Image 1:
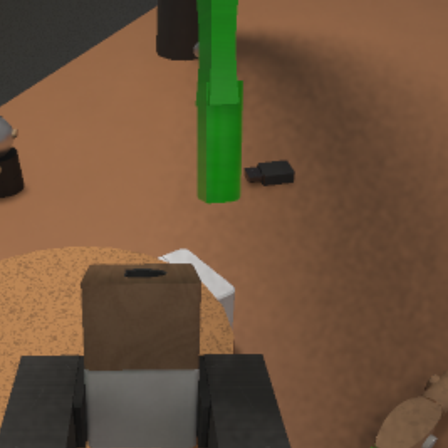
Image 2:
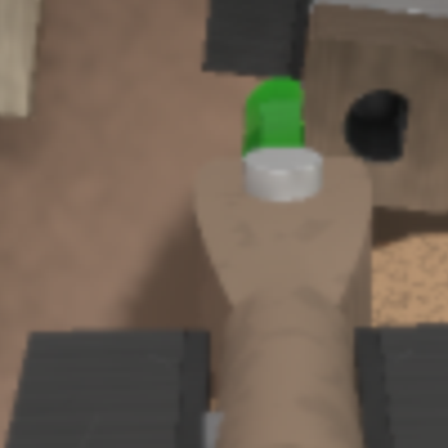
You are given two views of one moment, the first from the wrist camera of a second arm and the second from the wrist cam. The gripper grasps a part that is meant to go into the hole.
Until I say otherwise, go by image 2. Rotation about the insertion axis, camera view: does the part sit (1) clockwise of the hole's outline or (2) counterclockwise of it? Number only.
2
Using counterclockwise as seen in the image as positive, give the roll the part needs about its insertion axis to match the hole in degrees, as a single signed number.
-7
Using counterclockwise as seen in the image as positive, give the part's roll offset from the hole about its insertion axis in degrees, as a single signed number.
7
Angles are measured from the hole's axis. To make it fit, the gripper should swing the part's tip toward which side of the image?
Right
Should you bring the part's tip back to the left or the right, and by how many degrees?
The right, 3°
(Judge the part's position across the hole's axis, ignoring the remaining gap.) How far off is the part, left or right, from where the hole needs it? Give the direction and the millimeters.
11.5 mm left
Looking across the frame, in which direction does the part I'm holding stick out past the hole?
To the left.
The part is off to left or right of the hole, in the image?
Left
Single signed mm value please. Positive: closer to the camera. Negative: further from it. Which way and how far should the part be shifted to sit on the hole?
-5.7
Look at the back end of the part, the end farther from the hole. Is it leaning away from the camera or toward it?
Toward it
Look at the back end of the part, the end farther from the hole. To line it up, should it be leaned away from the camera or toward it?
Away
